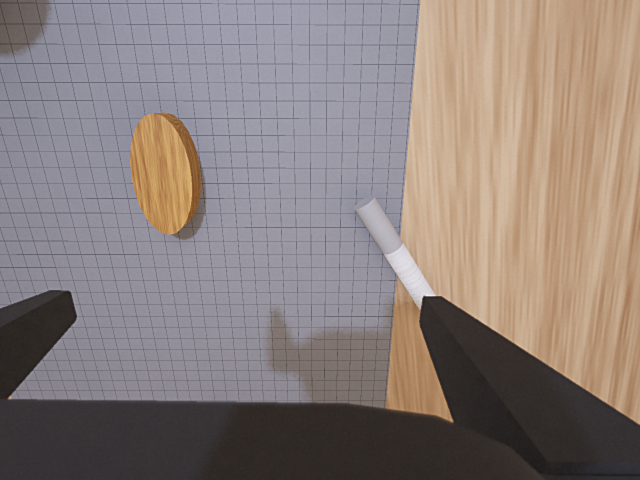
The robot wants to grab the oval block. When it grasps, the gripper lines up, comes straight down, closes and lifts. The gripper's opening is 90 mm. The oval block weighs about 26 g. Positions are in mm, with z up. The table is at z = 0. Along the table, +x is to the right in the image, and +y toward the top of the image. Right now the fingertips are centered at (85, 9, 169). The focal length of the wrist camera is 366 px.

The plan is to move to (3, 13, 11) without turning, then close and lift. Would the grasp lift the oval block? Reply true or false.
true
